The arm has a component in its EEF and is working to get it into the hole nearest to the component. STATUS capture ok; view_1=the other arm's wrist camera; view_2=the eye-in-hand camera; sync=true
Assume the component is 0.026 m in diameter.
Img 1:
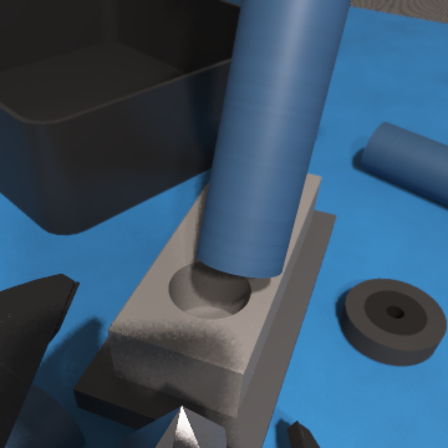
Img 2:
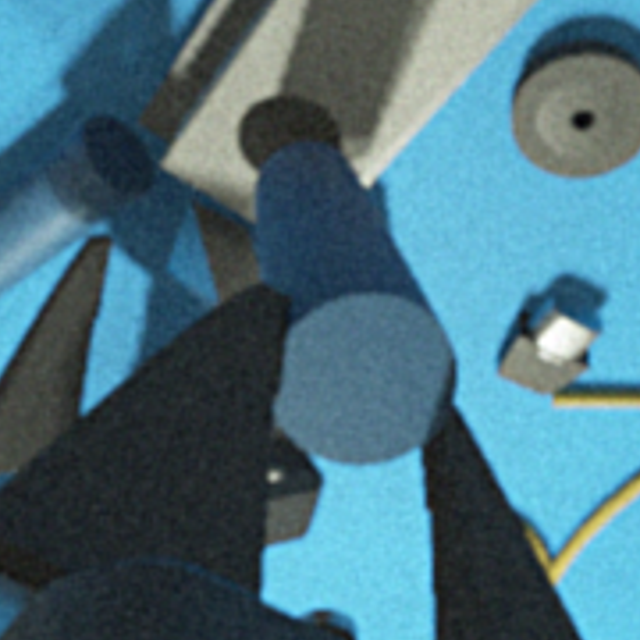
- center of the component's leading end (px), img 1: (239,261)
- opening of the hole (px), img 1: (209,288)
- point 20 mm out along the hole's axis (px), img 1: (213,239)
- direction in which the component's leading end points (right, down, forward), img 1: [-0.17, 0.91, 0.38]
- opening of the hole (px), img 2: (289,141)
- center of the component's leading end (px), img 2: (308,194)
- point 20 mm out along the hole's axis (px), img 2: (274,188)
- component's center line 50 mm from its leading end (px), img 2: (329,262)
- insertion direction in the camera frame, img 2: [0.12, -0.62, 0.77]
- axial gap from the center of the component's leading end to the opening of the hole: 14.5 mm
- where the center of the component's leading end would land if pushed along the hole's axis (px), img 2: (317,161)
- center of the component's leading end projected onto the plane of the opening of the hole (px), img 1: (235,296)

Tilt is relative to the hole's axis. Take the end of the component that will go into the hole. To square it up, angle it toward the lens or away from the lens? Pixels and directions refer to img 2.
Toward the lens

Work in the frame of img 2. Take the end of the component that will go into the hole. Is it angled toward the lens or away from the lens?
Away from the lens

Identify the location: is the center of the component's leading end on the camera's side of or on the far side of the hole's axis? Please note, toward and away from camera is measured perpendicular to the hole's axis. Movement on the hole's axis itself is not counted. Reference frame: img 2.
far side

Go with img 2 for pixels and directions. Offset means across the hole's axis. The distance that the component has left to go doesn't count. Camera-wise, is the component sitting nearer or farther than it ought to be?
farther

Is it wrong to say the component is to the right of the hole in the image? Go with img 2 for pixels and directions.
No

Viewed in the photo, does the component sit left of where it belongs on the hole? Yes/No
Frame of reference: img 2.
No

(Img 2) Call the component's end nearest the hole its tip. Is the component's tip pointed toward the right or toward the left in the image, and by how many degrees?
Toward the left, 8°

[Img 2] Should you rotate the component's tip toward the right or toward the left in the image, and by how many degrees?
Toward the right, 8°
